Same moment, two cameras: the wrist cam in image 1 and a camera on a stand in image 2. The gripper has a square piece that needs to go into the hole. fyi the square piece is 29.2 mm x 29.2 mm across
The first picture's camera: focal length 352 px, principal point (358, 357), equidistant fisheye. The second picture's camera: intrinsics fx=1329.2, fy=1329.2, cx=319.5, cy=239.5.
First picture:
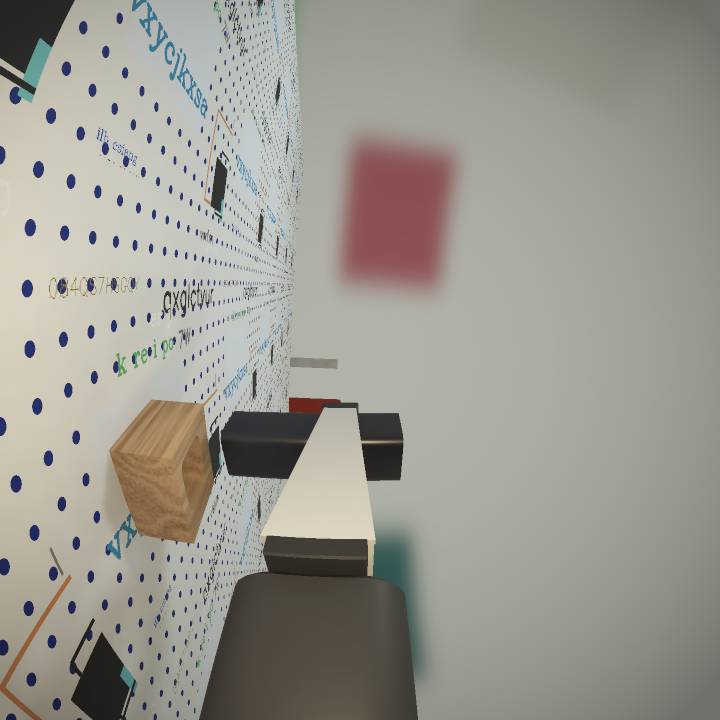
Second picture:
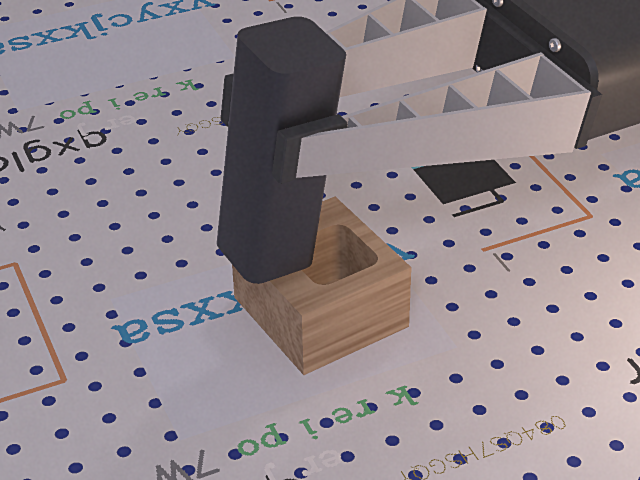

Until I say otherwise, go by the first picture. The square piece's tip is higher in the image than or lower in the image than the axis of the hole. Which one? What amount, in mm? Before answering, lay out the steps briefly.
Tip at (232, 442), hole at (194, 472)
Gap along the axis ≈ 14.2 mm
Pushed straight in, it lands at (208, 440)
Its miss has a component of 32.2 px toward the top of the picture
Scale that way ≈ 1.88 px/mm
Offset = 32.2 / 1.88 = 17.1 mm
So: higher, 17.1 mm
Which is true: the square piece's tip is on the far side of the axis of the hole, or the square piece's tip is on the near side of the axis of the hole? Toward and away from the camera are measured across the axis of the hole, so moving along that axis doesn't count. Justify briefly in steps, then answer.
The first picture: tip at (232, 442), hole at (194, 472)
The second picture: tip at (264, 251), hole at (331, 253)
Let g be the gap along the axis, d the offset away from the first picture's camera, and s the offset downward in the first picture
s ≈ -17.2 mm
In the first picture it looks 20.6 mm out along the axis: 0.95 g + 0.31 d + 0.02 s = 20.6
In the second picture it looks -24.9 mm across the axis (right is positive): -1.0 d + 0.08 s = -24.9
Solving: g = 14.4 mm, d = 23.5 mm
So: far side
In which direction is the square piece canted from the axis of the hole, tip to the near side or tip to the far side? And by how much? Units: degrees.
far side, 8°
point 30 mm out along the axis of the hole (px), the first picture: (252, 477)
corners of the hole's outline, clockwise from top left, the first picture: (198, 431), (205, 476), (191, 513), (180, 466)
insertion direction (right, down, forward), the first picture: [-0.99, -0.05, -0.13]
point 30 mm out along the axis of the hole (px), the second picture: (330, 192)
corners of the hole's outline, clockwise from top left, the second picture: (279, 247), (341, 221), (383, 260), (319, 288)
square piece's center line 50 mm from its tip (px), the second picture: (278, 144)
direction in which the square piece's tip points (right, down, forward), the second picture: [-0.13, 0.76, 0.64]
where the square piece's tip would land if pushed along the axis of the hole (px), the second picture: (265, 280)
